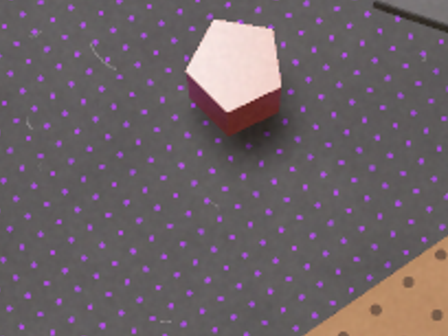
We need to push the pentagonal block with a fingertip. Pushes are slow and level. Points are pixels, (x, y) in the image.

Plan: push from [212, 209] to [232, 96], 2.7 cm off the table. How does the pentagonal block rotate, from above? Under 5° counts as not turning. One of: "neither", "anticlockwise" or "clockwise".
neither
